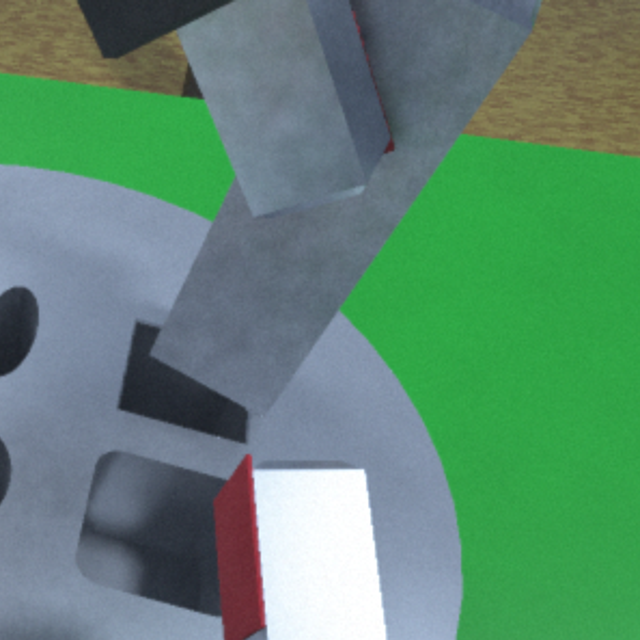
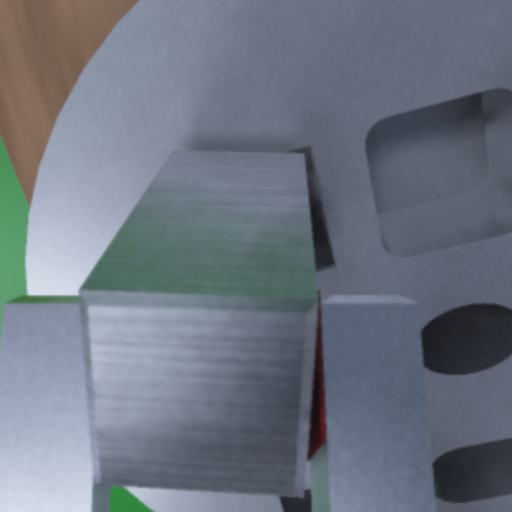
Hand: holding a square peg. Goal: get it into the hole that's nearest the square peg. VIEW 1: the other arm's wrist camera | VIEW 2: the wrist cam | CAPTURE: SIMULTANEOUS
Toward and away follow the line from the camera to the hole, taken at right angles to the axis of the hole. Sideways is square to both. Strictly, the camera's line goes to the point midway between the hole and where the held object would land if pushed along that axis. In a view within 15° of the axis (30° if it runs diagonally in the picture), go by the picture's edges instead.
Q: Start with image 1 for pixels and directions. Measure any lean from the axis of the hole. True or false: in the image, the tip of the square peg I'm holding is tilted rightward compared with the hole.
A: False
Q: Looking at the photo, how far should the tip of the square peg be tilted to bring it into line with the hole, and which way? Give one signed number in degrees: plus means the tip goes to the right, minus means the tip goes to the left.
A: 3°
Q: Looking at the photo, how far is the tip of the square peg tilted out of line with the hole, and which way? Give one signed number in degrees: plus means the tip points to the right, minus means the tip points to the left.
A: -3°
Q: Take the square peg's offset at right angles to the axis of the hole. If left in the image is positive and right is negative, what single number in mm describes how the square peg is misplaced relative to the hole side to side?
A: -4 mm
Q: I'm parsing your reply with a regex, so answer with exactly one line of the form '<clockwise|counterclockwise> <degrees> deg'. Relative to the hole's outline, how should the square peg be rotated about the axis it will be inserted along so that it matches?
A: counterclockwise 16 deg
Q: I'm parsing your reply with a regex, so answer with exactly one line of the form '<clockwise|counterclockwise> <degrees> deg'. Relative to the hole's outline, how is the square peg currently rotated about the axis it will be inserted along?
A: clockwise 16 deg
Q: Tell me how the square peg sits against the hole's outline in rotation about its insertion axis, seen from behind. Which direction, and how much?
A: Clockwise, 16 degrees
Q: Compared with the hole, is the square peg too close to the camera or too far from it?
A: Too far
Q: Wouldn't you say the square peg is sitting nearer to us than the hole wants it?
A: No
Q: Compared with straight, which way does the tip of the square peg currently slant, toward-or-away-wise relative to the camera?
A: Toward the camera
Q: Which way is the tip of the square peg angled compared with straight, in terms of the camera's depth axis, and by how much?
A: Toward the camera, 3°
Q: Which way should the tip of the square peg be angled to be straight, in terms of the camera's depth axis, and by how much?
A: Away from the camera, 3°
